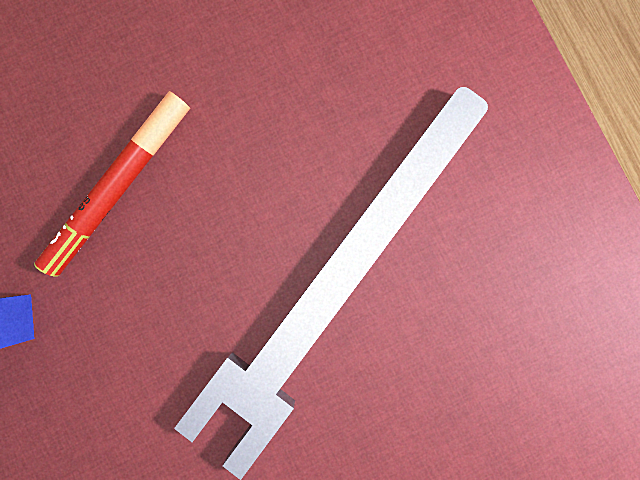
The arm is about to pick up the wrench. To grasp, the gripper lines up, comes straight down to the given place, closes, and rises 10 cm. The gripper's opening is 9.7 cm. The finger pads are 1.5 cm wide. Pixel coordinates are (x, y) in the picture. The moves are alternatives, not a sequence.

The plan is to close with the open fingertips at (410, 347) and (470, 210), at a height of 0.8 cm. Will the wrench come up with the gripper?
No

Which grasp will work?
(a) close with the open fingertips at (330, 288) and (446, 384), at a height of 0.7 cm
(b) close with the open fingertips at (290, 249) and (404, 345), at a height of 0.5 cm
(b)

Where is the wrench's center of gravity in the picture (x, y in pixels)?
(331, 286)

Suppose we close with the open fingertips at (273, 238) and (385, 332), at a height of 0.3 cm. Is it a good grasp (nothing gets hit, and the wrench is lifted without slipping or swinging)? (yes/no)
yes

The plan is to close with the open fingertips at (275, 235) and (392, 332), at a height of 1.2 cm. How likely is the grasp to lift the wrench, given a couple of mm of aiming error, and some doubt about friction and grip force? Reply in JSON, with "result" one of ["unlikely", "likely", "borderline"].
{"result": "borderline"}

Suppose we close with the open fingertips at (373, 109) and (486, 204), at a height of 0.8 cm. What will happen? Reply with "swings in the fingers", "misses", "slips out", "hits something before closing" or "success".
swings in the fingers

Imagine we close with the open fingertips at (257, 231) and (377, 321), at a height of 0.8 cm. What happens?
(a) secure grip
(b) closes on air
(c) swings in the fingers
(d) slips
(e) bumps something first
a

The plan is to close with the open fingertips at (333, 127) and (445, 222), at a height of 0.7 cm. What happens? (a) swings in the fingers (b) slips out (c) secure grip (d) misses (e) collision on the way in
a

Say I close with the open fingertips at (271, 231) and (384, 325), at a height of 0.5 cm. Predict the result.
It's held firmly, and lifts cleanly.
